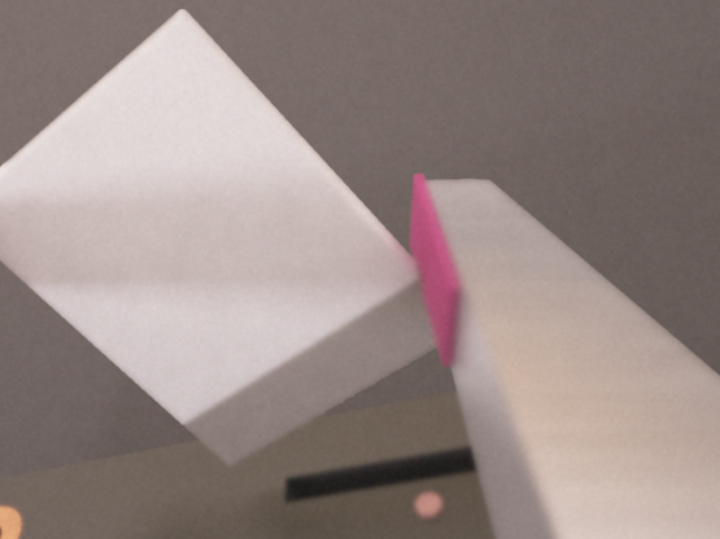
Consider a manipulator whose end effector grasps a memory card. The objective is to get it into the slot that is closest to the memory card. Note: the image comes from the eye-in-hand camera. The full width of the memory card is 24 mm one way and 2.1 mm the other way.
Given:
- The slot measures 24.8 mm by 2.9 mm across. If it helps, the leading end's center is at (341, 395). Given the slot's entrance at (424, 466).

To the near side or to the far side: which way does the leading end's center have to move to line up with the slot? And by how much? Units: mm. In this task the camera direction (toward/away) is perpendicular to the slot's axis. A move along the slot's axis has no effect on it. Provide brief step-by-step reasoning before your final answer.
Leading end at (341, 395), slot at (424, 466)
Gap along the axis ≈ 9.2 mm
Pushed straight in, it lands at (372, 475)
Its miss has a component of 8.4 px to the far side
Scale that way ≈ 8.91 px/mm
Offset = 8.4 / 8.91 = 0.9 mm
So: near side, 0.9 mm

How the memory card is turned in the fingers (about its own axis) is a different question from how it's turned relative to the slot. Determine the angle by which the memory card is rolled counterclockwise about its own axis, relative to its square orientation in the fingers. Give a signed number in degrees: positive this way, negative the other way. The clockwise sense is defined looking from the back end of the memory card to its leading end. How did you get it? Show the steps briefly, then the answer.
Across its leading end, its midline runs from (232, 458) to (466, 322)
Square in the fingers, that would run from (231, 467) to (463, 315)
So it's rolled about 5° clockwise
So: -5

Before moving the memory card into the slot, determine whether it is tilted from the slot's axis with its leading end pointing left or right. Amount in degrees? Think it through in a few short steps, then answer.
Leading end at (341, 395)
30 mm back along its center line: (79, 137)
If it were straight, that would be at (212, 66)
The difference has a component of 154.5 px left
At about 14.18 px/mm, that's 154.5 / 14.18 = 10.9 mm
Its back end leans asin(10.9 / 30) = 21° that way, so its leading end points right
So: right, 21°

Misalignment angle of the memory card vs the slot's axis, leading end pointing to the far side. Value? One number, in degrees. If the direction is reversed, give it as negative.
-5
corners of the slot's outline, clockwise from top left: (285, 477), (573, 427), (582, 454), (284, 503)
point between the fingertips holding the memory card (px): (194, 214)
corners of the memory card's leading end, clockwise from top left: (233, 449), (464, 314), (467, 331), (230, 467)
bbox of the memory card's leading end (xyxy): [230, 314, 467, 467]
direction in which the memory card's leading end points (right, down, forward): [0.67, 0.69, 0.27]
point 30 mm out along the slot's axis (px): (317, 164)
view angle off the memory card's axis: 59°
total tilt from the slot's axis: 22°
